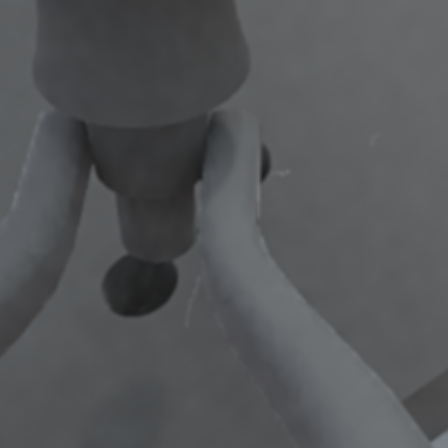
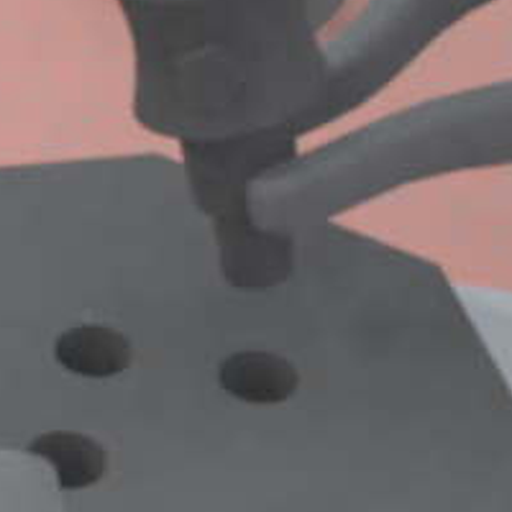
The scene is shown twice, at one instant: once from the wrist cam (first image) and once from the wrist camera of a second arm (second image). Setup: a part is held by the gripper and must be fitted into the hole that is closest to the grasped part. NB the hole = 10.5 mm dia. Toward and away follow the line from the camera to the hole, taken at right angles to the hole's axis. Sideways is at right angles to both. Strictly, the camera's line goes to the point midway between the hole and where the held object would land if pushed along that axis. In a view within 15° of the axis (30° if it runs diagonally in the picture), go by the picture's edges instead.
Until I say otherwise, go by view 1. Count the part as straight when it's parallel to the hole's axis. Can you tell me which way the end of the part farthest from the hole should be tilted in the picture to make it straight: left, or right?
Left

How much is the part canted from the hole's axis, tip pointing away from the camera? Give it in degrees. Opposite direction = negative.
-6

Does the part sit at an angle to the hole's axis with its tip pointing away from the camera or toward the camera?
toward

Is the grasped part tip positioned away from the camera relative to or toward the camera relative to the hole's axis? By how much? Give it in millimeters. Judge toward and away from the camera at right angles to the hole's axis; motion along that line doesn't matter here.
4.5 mm toward
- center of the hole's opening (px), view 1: [139, 282]
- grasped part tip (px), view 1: [159, 236]
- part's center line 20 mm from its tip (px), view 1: [146, 105]
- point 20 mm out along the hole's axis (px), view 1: [88, 194]
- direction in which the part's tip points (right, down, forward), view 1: [-0.03, 0.75, 0.66]
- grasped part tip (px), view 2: [259, 269]
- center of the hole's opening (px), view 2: [258, 376]
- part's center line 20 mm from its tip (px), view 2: [236, 131]
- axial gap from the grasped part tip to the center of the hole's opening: 12.2 mm
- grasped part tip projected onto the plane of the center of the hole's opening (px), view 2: [245, 343]
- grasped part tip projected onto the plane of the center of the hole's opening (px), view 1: [186, 288]

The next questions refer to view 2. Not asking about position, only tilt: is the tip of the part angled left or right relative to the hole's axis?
right

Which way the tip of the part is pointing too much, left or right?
It points too much to the right.

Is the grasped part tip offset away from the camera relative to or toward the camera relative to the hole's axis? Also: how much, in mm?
6.2 mm away

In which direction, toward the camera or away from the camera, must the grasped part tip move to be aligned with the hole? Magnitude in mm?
6.2 mm toward
